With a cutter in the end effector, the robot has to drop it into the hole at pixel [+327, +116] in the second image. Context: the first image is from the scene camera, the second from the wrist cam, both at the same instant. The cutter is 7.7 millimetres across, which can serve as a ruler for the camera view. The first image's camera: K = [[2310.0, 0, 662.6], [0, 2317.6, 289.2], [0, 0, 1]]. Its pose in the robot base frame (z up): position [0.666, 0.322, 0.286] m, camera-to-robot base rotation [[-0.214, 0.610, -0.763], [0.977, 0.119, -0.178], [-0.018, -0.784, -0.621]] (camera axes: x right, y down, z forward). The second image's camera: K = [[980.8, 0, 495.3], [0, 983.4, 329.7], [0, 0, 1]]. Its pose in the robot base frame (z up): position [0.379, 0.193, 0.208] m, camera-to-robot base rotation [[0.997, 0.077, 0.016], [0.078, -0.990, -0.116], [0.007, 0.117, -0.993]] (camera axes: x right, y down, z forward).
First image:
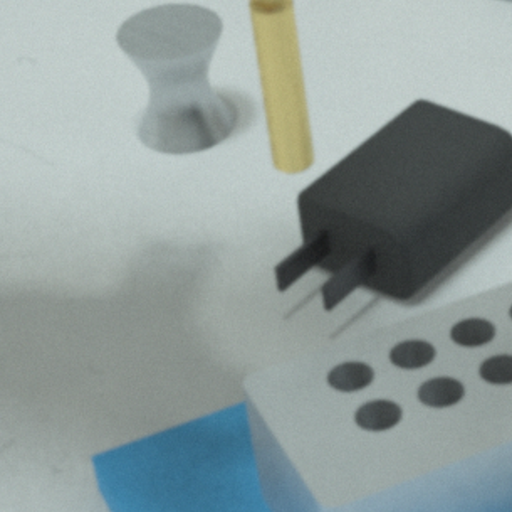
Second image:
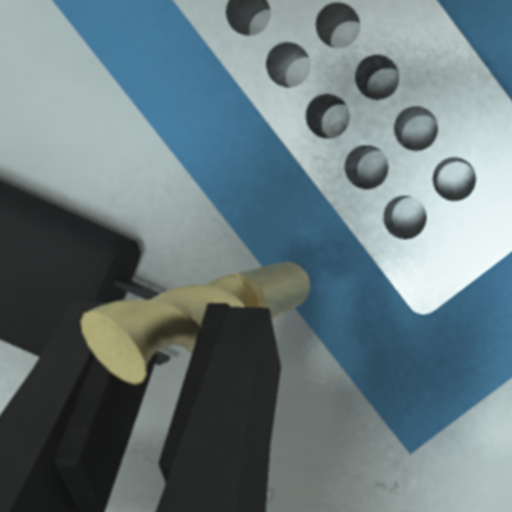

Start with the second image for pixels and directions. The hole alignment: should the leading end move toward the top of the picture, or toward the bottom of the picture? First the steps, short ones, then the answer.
Leading end at (287, 284), hole at (327, 116)
Gap along the axis ≈ 35.2 mm
Pushed straight in, it lands at (322, 272)
Its miss has a component of 156.0 px toward the bottom of the picture
Scale that way ≈ 5.04 px/mm
Offset = 156.0 / 5.04 = 31.0 mm
Answer: Up
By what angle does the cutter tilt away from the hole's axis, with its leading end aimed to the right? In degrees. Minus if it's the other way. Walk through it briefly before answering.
Leading end at (287, 284)
50 mm back along its center line: (202, 315)
If it were straight, that would be at (199, 315)
The difference has a component of 2.3 px to the right
At about 8.61 px/mm, that's 2.3 / 8.61 = 0.3 mm
Its rear end leans asin(0.3 / 50) = 0° that way
Answer: 0
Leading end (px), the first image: (294, 164)
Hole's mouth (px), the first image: (472, 332)
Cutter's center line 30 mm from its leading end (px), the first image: (273, 22)
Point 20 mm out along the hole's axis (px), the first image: (465, 248)
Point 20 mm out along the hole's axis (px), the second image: (309, 105)
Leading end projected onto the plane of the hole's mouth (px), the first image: (315, 315)
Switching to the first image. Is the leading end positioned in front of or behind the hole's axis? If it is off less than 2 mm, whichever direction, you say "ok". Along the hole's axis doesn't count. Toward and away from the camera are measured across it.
Behind
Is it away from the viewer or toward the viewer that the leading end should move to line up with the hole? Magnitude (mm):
Toward, 10.7 mm
